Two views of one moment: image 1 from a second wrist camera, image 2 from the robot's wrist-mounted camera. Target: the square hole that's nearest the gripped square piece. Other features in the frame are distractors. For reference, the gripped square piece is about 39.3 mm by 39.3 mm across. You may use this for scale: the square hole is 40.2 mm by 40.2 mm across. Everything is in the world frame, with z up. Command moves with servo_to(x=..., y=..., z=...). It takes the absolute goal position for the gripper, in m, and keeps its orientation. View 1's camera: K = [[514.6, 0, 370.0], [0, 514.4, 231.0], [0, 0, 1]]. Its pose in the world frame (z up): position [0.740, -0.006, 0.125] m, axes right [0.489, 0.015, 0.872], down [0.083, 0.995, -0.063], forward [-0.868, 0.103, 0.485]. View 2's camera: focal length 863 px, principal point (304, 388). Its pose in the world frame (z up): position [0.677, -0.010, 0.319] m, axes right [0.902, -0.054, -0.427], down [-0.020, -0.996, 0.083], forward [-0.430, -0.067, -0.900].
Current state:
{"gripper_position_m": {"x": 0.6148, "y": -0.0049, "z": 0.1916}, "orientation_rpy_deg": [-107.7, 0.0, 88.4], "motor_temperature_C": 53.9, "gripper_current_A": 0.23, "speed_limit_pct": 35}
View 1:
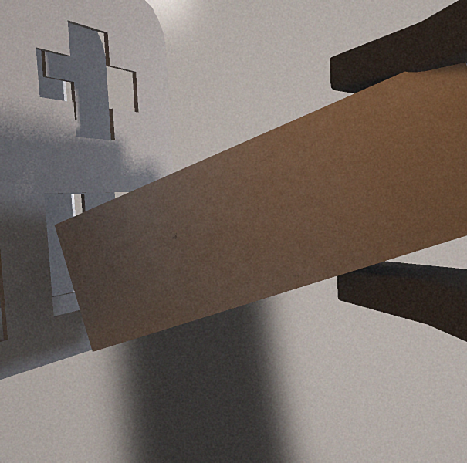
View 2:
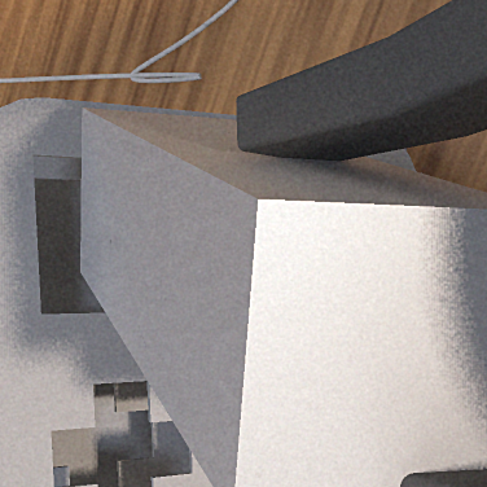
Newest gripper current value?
0.23 A

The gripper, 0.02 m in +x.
servo_to(x=0.6348, y=-0.0049, z=0.1916)
